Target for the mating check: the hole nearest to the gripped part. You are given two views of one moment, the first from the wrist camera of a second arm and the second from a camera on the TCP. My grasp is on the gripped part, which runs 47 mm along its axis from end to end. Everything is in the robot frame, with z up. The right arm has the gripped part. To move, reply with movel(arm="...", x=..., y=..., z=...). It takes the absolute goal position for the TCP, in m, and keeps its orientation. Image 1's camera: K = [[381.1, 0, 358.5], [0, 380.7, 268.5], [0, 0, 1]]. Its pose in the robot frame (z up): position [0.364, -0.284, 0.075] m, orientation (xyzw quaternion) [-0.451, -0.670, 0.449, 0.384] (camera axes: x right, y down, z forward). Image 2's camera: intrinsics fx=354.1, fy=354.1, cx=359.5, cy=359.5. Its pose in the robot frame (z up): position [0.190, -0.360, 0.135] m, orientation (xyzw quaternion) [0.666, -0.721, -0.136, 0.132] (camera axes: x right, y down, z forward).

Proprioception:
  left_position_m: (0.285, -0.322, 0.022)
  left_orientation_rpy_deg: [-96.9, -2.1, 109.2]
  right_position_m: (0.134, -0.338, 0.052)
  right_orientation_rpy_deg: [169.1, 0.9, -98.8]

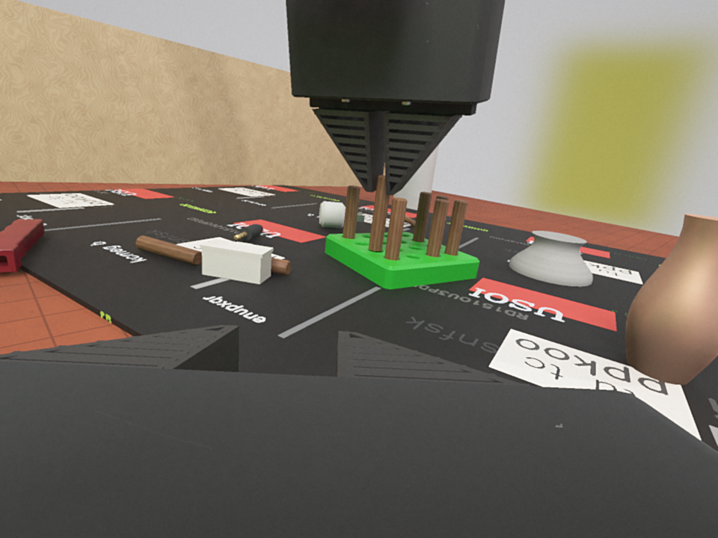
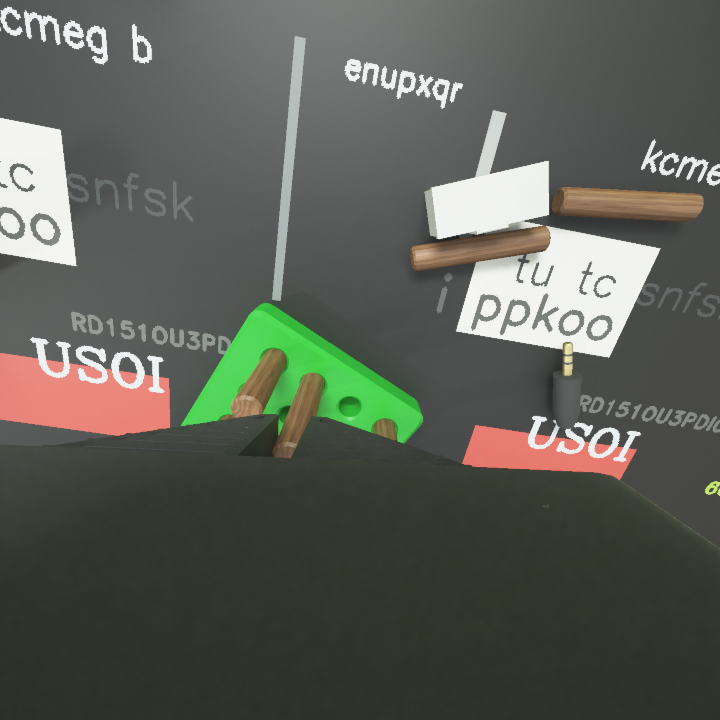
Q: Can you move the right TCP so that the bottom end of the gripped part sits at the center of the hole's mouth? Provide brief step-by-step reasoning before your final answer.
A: Now at (0.134, -0.338, 0.052)
Move by (-0.001, 0.000, 0.000)
x: 0.134 - 0.001 = 0.133
y: -0.338 + 0.000 = -0.338
z: 0.052 + 0.000 = 0.052
Answer: movel(arm="right", x=0.133, y=-0.338, z=0.052)
